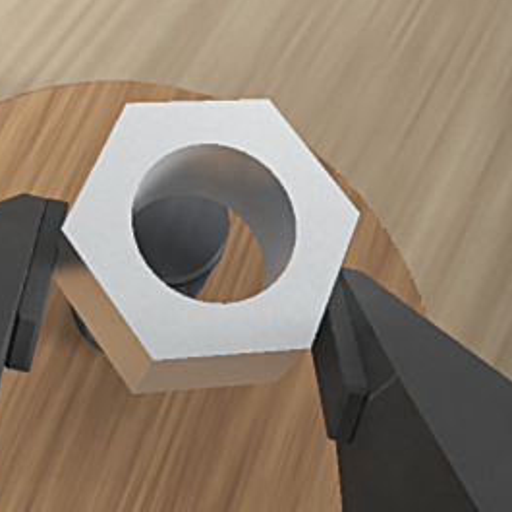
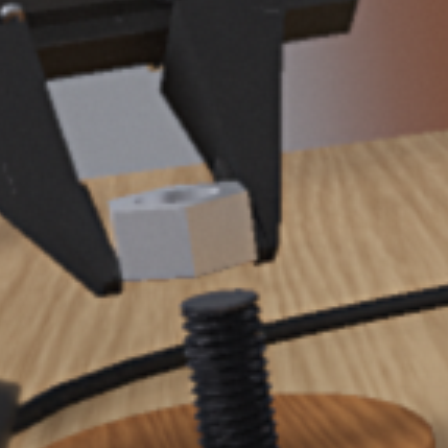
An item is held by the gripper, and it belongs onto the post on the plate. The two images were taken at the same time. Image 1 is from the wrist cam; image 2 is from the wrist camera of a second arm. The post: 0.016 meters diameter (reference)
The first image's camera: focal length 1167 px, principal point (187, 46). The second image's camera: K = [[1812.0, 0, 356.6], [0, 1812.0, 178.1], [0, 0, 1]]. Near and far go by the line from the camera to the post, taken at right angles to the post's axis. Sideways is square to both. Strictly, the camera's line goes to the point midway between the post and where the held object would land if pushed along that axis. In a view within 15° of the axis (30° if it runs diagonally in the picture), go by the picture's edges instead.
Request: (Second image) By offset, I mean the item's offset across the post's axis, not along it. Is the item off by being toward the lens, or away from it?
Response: Away from the lens, 6.1 mm.
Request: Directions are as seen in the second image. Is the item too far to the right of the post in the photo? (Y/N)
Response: N
